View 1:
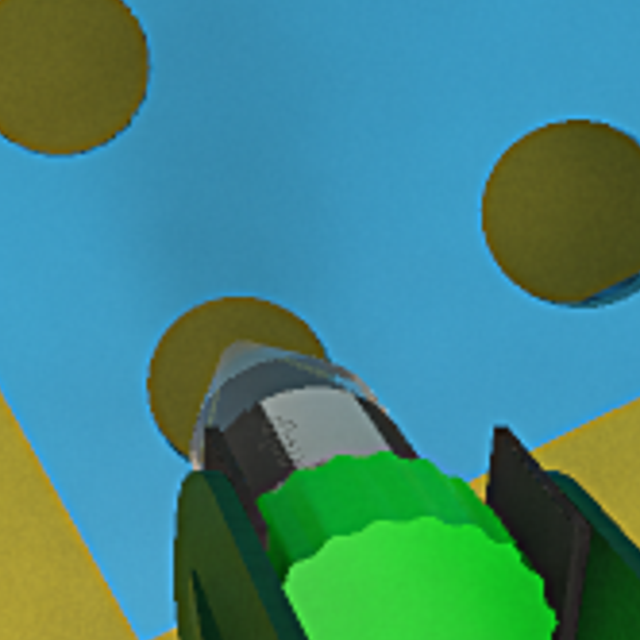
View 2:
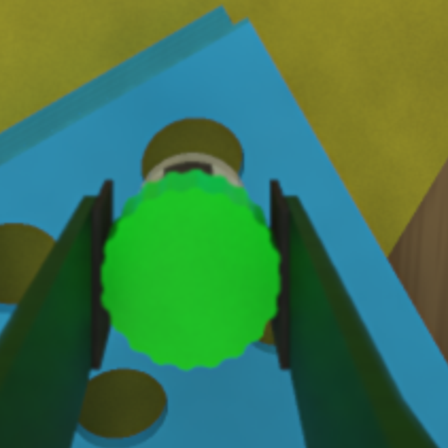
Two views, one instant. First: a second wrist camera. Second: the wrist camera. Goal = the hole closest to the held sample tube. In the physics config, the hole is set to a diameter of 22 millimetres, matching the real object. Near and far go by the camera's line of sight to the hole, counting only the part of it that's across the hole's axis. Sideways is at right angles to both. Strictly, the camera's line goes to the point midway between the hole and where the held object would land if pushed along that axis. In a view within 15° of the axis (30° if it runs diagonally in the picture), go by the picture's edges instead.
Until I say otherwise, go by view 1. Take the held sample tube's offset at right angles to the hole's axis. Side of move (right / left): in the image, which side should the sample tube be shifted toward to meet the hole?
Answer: Left

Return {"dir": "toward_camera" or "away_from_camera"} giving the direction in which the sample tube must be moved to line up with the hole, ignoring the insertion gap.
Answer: {"dir": "away_from_camera"}

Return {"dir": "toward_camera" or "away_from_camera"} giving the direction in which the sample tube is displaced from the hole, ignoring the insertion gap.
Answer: {"dir": "toward_camera"}

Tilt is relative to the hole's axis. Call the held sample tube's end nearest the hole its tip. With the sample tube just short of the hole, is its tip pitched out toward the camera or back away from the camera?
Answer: Out toward the camera
